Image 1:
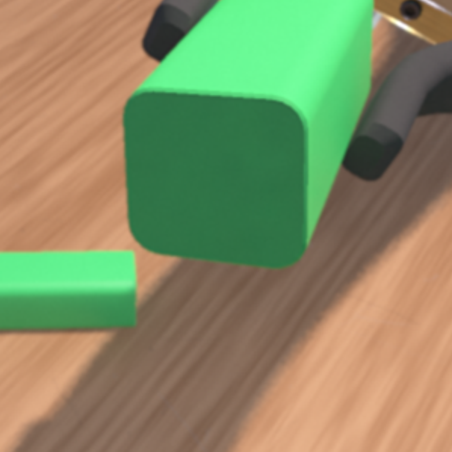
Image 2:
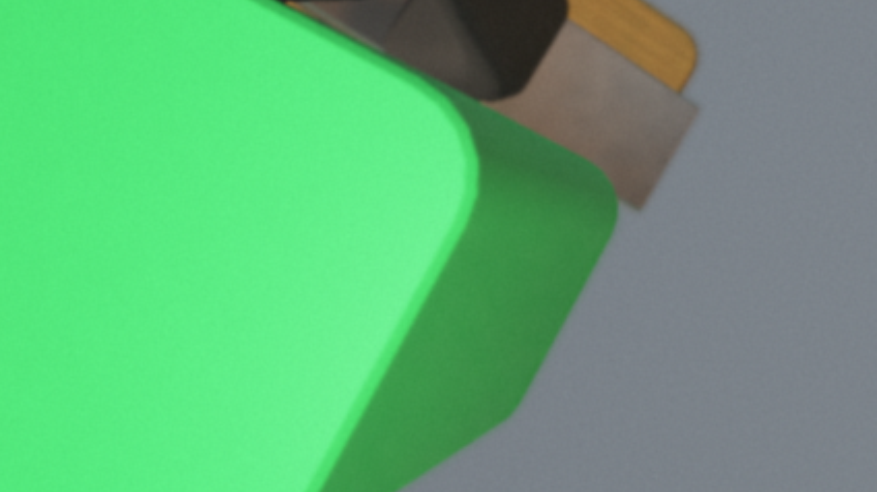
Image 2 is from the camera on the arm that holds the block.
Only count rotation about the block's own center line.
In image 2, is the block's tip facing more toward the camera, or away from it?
away

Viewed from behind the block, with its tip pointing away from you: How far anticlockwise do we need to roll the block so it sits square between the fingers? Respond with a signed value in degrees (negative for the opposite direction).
28
